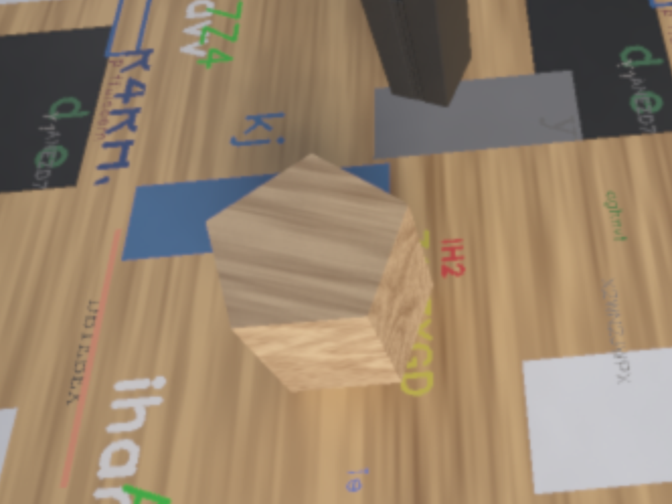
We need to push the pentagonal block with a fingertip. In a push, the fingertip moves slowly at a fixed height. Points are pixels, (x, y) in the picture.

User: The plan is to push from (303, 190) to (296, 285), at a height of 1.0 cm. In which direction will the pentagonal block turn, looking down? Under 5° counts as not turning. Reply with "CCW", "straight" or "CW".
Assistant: CCW
